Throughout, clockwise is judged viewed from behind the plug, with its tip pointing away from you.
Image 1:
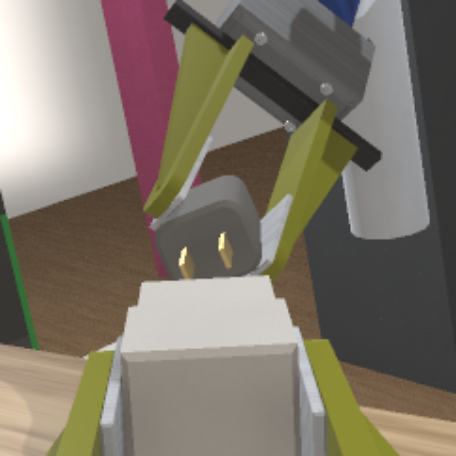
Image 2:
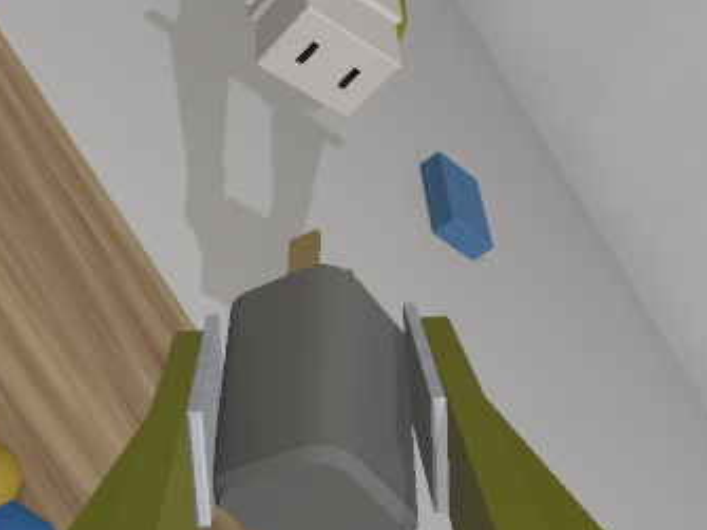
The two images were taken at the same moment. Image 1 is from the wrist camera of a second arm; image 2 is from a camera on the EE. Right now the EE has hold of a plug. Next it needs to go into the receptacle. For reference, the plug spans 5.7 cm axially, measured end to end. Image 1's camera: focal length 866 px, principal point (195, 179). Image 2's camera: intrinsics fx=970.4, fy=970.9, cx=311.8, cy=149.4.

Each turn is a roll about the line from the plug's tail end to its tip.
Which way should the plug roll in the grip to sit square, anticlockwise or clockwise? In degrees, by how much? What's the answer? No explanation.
Clockwise, 30 deg
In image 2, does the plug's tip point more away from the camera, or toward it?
Away
